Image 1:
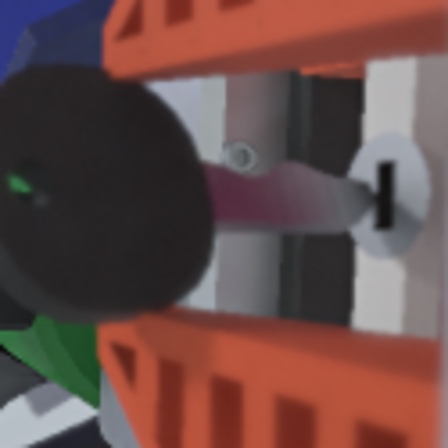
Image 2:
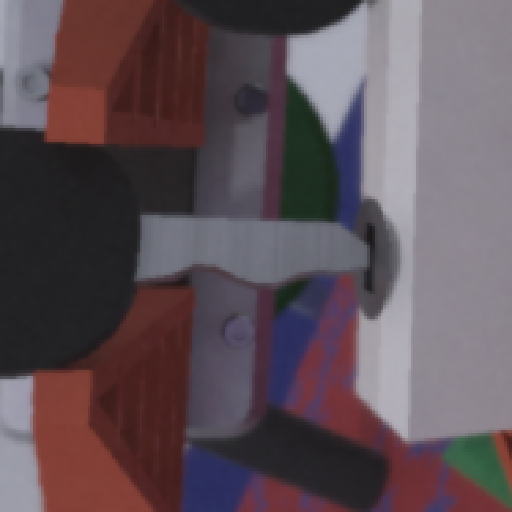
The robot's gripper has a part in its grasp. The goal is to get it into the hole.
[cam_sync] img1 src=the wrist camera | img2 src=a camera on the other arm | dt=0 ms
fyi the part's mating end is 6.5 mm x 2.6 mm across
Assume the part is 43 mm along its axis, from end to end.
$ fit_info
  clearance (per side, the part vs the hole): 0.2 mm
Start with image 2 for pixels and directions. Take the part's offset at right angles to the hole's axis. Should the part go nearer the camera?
No
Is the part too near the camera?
Yes
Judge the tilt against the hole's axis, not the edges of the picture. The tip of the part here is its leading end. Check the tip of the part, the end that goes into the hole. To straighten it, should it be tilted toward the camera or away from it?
Away from it
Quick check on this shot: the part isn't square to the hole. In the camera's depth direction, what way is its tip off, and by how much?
Toward the camera, 9°
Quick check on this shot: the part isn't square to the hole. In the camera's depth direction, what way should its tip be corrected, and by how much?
Away from the camera, 9°
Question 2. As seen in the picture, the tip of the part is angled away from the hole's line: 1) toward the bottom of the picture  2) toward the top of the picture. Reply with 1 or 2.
1
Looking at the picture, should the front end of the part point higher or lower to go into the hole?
higher
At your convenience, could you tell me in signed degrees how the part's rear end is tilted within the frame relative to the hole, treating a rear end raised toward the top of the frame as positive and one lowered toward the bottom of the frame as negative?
+3°
